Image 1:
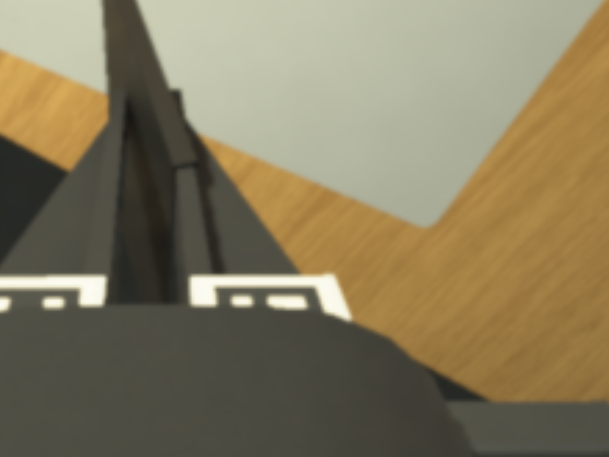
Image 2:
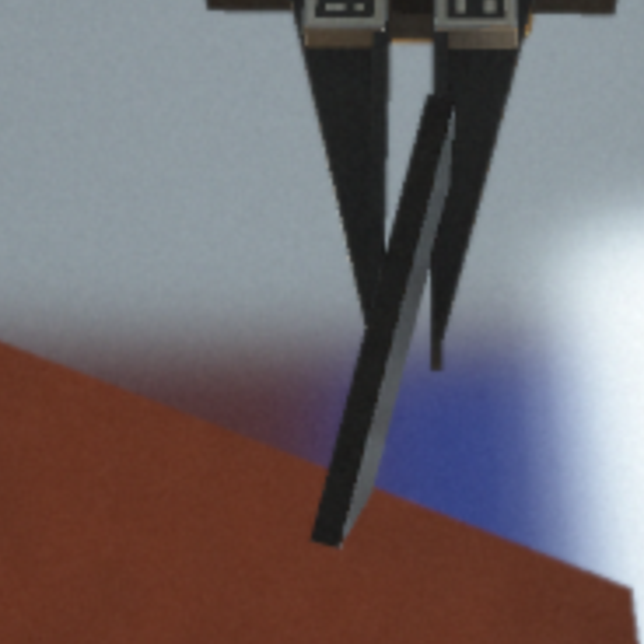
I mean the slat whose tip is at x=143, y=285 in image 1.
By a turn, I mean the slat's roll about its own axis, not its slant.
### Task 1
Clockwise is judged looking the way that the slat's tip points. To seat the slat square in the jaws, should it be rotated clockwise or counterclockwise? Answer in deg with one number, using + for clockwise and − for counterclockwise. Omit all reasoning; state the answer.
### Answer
14.1
